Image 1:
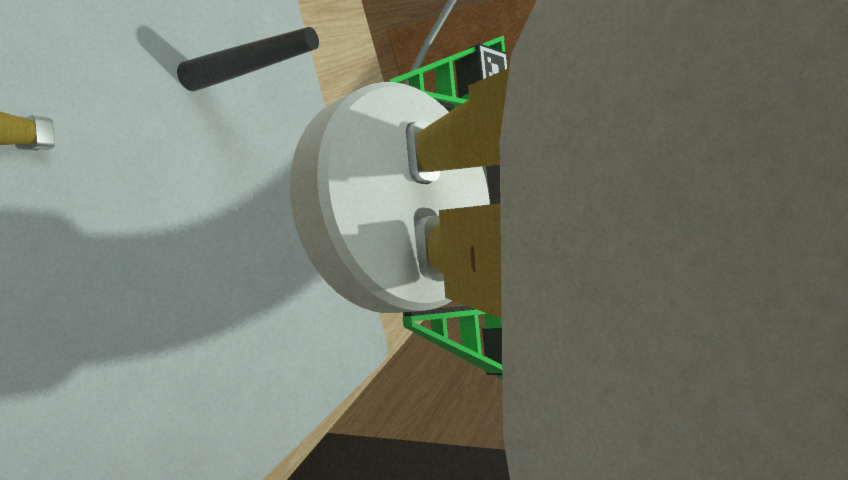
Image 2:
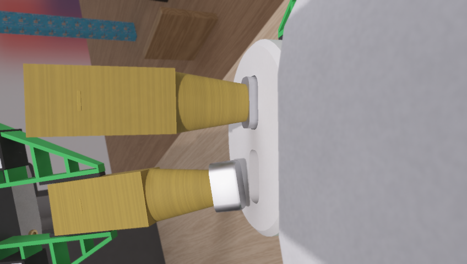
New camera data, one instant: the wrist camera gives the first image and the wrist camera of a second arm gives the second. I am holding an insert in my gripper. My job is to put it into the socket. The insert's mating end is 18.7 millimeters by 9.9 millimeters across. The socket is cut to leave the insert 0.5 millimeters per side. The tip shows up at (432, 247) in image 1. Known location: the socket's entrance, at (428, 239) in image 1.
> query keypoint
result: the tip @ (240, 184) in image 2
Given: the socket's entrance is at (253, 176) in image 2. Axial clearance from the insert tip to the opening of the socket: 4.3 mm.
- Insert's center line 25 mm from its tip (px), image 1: (459, 249)
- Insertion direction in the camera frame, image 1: [-0.69, 0.14, 0.71]
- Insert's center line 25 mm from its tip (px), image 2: (179, 191)
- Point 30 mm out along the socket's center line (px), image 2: (171, 181)
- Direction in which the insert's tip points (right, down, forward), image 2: [0.96, -0.15, -0.24]
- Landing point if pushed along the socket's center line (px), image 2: (251, 183)
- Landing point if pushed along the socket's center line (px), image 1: (422, 249)

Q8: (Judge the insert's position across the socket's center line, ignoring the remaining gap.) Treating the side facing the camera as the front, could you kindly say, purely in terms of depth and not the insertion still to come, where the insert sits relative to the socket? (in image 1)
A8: In front of it

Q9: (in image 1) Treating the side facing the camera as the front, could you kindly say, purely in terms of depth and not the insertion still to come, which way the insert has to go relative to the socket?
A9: Toward the back

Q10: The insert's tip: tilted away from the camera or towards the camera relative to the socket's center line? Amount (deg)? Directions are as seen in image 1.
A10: 30° away

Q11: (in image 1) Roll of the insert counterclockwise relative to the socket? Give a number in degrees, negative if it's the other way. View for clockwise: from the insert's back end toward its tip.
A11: 3

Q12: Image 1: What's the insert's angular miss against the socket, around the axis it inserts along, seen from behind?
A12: 3 degrees counterclockwise

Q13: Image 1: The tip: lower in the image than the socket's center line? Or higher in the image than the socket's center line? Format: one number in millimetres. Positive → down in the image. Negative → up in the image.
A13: 3

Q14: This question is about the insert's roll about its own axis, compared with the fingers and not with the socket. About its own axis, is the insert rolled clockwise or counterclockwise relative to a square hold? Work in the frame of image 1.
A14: Counterclockwise

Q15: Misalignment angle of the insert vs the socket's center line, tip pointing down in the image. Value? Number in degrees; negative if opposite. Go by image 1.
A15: -4

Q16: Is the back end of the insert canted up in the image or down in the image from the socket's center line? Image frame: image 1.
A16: Down
